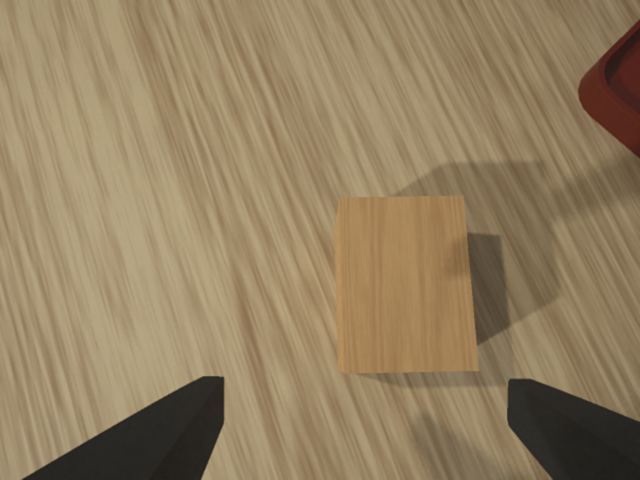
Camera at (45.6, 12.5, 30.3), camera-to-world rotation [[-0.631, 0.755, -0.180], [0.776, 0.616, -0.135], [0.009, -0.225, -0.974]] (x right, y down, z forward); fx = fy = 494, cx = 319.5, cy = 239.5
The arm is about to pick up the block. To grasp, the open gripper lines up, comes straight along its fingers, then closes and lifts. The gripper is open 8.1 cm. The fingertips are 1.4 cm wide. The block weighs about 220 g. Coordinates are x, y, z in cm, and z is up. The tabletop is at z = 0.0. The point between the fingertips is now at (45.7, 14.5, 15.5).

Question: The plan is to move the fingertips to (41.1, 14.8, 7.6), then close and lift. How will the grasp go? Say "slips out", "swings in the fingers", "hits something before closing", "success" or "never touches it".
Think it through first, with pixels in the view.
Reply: Open fingertips: (327, 307) and (504, 309)
Their height above the table: 7.6 cm
Way in: clear.
Between the pads: nothing. They close 0.6 cm short of it.
Answer: never touches it

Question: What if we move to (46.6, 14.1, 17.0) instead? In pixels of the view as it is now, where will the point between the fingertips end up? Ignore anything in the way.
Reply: (337, 425)

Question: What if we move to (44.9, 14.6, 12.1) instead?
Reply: (375, 375)
